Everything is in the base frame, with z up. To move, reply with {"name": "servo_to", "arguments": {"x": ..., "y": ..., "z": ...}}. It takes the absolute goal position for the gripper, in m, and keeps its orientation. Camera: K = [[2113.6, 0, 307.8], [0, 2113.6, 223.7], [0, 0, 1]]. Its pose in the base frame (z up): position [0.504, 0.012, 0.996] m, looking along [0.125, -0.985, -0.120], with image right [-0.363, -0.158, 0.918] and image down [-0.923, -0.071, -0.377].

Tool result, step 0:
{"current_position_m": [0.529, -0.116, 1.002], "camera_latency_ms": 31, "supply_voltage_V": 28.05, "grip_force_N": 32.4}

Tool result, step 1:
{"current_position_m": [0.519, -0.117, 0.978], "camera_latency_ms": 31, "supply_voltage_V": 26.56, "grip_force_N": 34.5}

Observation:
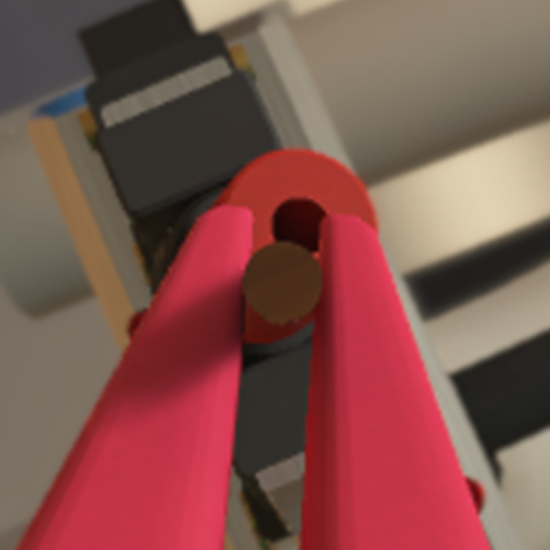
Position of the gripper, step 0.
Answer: [0.529, -0.116, 1.002]

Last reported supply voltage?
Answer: 26.56 V

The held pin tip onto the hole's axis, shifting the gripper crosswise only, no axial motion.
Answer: {"name": "servo_to", "arguments": {"x": 0.524, "y": -0.119, "z": 0.982}}
